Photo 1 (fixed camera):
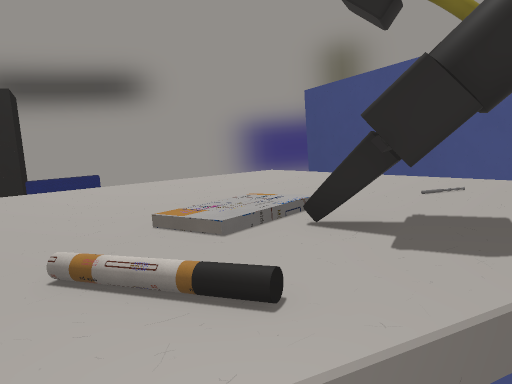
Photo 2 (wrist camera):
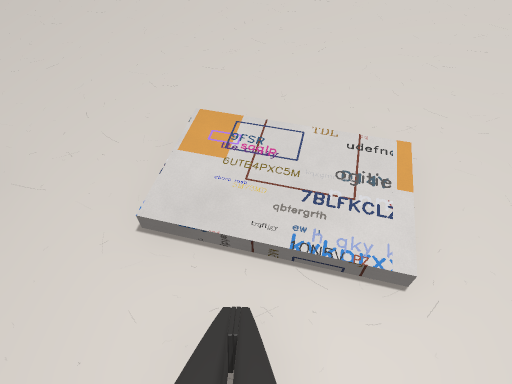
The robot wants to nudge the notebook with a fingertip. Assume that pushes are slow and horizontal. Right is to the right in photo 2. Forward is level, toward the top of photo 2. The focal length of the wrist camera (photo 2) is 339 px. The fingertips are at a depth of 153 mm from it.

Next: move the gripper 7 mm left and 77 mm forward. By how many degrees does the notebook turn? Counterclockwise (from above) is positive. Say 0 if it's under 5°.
-21

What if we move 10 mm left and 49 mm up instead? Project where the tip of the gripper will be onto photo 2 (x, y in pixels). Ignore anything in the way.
[199, 278]
